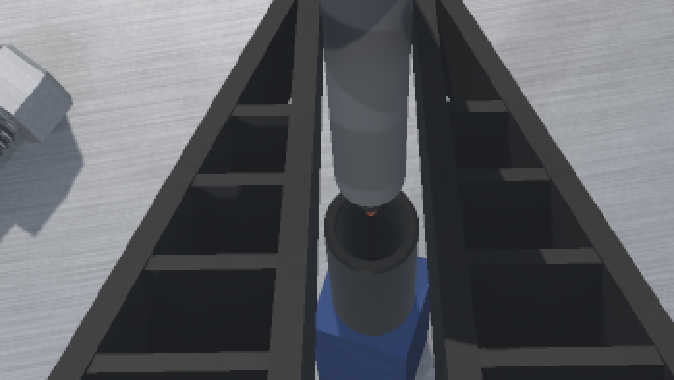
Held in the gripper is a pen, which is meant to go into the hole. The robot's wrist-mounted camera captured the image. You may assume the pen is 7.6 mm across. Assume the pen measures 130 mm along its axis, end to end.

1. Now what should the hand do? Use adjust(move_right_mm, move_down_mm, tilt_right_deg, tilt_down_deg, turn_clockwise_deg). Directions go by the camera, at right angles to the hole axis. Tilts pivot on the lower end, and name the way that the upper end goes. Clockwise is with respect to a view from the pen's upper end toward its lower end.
adjust(0.1, 0.0, 0, 0, 0)
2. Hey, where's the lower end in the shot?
(370, 213)
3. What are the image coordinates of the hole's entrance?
(371, 226)
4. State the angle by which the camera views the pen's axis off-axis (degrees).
14.2
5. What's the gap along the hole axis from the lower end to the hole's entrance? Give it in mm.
Can't tell exactly when looking along the axis: probably 0 to 20 mm. A look from the side would help.
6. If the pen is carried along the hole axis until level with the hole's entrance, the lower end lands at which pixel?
(370, 226)
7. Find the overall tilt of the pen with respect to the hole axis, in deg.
0.1
